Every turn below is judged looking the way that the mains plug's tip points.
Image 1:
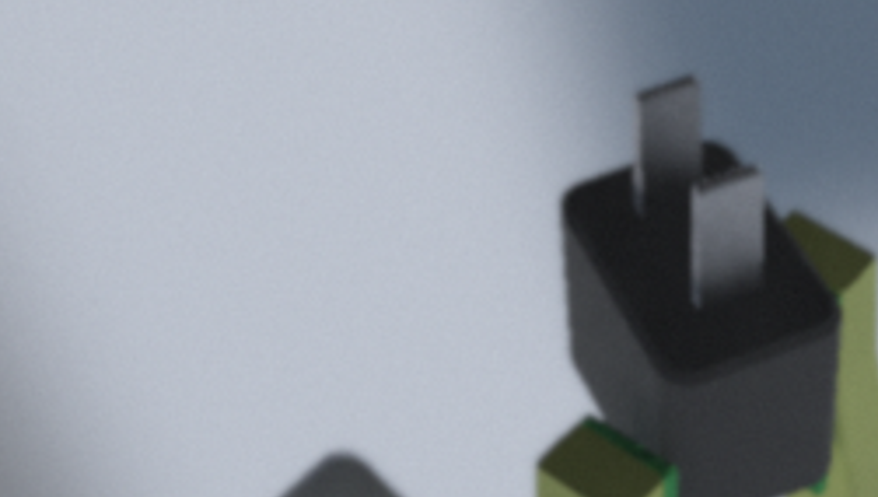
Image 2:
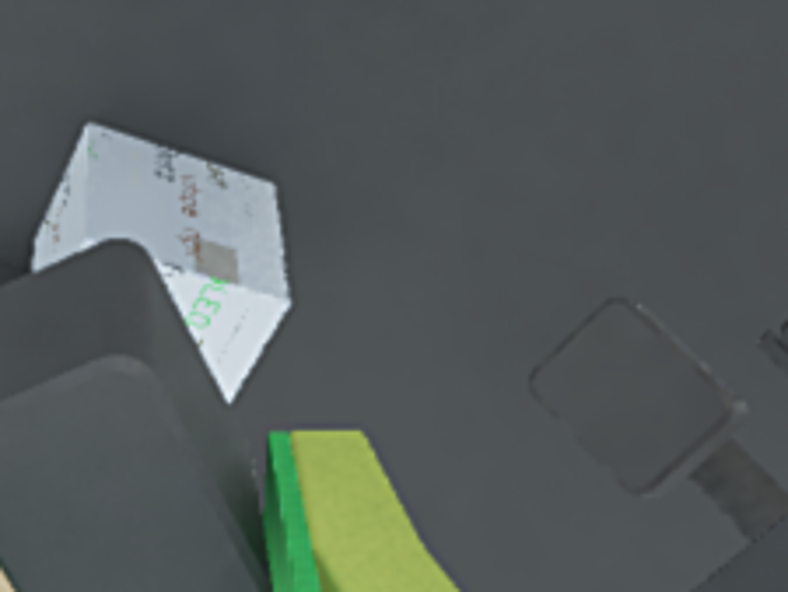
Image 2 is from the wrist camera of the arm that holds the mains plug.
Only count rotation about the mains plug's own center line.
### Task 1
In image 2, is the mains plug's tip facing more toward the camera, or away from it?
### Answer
Away

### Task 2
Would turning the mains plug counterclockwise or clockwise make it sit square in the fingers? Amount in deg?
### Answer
Clockwise, 26 degrees

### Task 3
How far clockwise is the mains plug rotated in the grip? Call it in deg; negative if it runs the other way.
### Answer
-26
